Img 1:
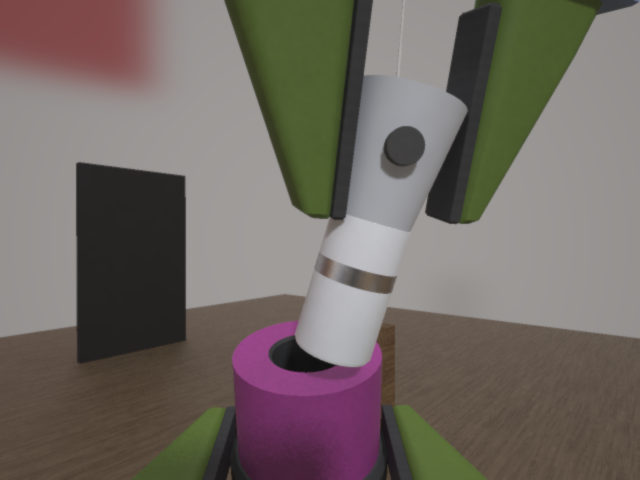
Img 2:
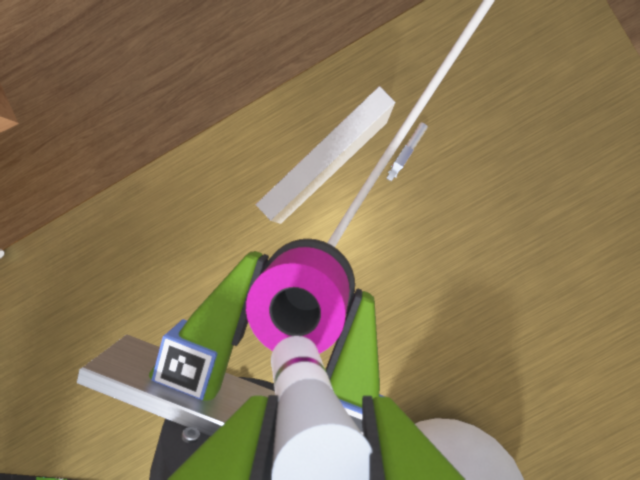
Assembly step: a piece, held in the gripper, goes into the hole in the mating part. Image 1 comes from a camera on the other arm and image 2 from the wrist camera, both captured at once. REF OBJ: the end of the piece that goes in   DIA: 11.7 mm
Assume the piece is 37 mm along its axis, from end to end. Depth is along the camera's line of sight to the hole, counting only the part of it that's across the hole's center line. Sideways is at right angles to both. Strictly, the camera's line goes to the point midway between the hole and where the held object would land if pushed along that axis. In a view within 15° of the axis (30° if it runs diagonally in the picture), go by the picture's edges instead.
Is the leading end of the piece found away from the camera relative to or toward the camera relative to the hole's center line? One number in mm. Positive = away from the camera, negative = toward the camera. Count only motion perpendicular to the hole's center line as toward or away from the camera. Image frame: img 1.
-9
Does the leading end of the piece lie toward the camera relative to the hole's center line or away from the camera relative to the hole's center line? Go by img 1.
Toward
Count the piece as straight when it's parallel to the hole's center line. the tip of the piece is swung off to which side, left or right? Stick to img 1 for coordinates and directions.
left
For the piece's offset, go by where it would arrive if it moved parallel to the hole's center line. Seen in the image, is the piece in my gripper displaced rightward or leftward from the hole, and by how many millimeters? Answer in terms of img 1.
Rightward, 4 mm
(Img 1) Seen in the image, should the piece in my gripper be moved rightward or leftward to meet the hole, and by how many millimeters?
Leftward, 4 mm
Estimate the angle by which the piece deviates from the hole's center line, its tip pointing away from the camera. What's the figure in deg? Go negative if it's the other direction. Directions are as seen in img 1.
-7
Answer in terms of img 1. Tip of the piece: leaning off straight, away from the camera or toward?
Toward
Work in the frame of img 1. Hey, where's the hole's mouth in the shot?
[307, 351]
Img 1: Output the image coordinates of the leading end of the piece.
[331, 348]
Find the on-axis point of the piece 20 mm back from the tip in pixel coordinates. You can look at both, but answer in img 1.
[371, 218]
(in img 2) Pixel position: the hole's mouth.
[294, 312]
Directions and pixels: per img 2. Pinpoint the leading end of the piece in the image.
[294, 357]
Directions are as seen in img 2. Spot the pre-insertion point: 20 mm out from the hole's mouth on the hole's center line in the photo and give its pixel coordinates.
[276, 349]
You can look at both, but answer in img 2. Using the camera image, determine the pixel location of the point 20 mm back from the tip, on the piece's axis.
[307, 405]
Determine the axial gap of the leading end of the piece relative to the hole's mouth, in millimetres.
5
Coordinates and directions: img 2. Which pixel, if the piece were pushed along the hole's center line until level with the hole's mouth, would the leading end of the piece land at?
[298, 347]
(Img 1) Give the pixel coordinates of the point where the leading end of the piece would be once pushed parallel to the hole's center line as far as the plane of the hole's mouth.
[332, 380]
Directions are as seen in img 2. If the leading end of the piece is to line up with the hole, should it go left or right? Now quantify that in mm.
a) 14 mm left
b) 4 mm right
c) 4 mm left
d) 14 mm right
c
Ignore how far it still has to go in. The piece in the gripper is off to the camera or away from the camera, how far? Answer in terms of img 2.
Away from the camera, 9 mm.
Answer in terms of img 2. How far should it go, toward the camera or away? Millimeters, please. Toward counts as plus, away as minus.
+9 mm
